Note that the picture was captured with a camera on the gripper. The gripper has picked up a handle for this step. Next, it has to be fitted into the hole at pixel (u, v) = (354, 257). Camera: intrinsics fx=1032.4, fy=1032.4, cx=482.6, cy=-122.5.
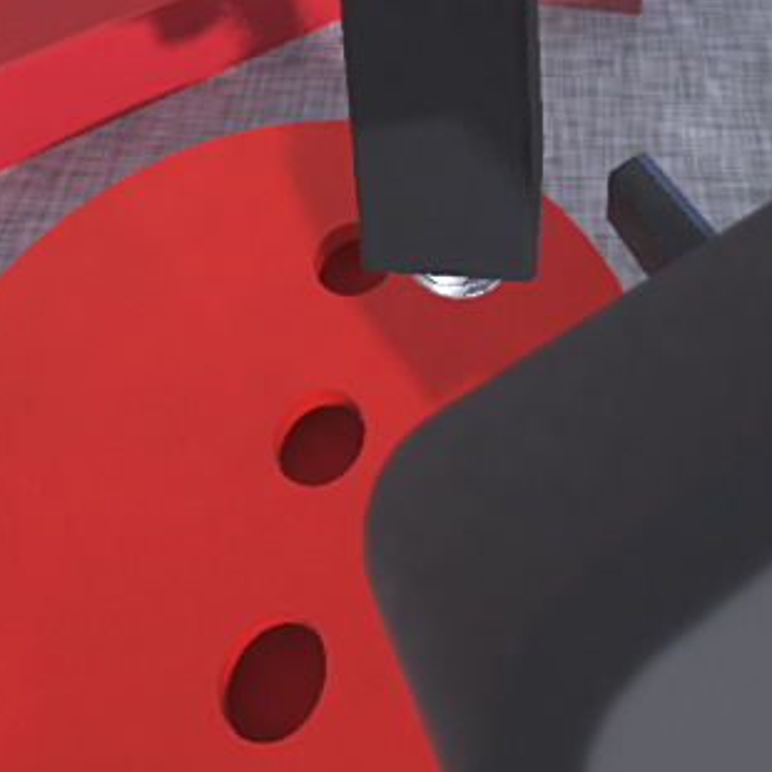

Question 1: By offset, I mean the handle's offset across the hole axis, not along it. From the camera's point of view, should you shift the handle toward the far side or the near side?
The far side
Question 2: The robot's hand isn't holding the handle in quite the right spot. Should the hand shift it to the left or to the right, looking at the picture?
It should shift it to the left.
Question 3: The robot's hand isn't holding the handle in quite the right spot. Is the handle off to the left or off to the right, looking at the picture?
It's off to the right.
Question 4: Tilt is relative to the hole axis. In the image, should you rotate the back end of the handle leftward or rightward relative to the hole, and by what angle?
Leftward, 2°
